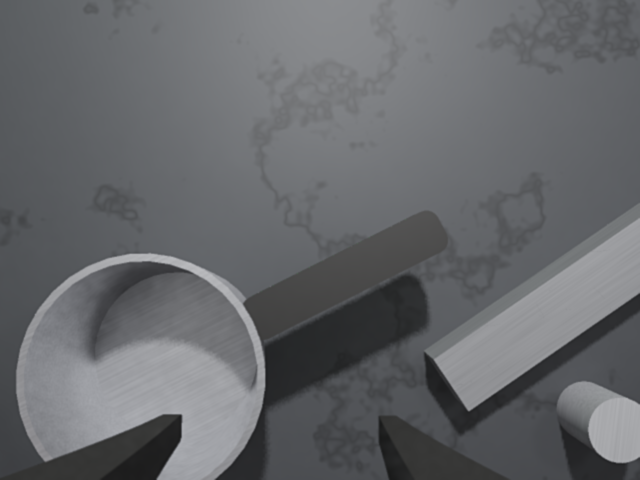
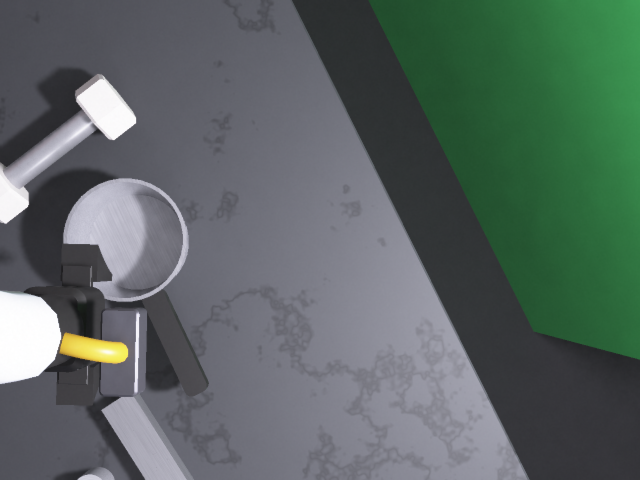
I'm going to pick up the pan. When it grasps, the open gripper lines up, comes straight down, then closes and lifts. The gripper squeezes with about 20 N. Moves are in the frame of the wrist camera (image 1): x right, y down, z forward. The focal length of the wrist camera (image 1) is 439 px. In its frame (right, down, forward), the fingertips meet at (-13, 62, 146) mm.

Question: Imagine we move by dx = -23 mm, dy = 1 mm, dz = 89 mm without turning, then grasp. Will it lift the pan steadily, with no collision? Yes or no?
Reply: Yes

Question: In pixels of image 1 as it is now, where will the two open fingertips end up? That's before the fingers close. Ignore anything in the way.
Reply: (190, 357) and (312, 359)

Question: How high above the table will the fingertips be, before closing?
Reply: 28 mm
